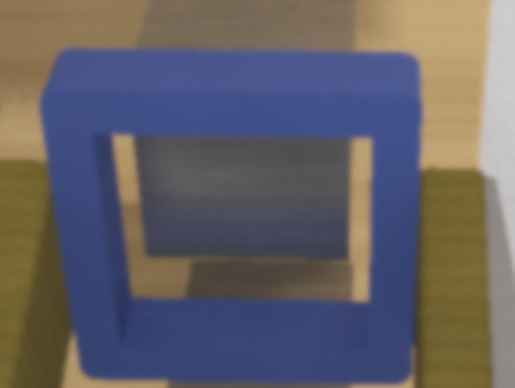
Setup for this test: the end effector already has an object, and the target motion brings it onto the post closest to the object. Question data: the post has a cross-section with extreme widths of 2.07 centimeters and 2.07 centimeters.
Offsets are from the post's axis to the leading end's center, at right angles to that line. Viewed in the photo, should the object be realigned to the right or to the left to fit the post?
Left
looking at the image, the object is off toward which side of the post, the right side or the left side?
the right side
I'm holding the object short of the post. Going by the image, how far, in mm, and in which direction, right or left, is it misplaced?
0.6 mm, right
